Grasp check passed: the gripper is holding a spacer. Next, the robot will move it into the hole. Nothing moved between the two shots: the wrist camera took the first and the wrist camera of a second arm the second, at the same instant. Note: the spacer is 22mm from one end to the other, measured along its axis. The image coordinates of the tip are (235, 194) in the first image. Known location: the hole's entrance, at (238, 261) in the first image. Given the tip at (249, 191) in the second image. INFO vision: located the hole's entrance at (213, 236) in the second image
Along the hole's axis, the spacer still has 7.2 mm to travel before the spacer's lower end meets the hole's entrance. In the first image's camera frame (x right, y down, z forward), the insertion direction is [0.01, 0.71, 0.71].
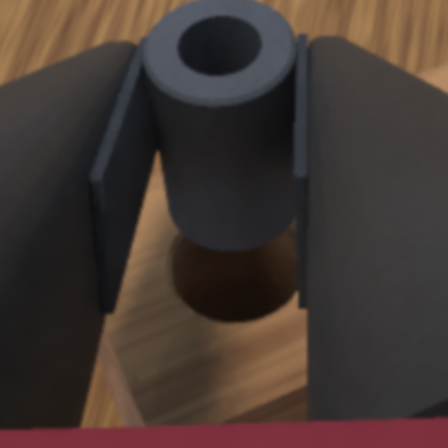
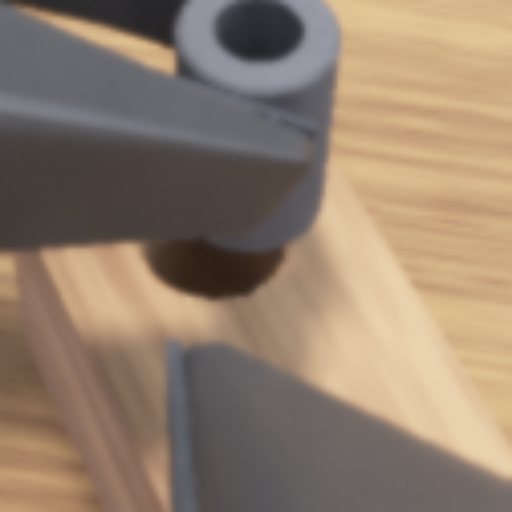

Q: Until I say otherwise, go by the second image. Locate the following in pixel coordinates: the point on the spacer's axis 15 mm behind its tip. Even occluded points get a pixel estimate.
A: (255, 85)
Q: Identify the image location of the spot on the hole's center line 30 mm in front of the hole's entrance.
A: (219, 23)
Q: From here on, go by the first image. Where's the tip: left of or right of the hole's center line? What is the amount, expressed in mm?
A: 0 mm
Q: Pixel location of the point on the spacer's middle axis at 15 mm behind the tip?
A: (225, 98)
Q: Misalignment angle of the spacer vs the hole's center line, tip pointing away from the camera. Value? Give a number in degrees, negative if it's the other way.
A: 0
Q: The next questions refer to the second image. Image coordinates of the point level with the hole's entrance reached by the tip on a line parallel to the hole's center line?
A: (247, 236)
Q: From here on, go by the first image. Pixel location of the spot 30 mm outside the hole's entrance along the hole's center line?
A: (217, 67)
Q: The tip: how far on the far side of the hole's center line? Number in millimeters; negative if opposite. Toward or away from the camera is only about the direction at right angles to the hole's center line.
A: +3
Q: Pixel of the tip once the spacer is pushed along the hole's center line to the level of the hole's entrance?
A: (239, 235)
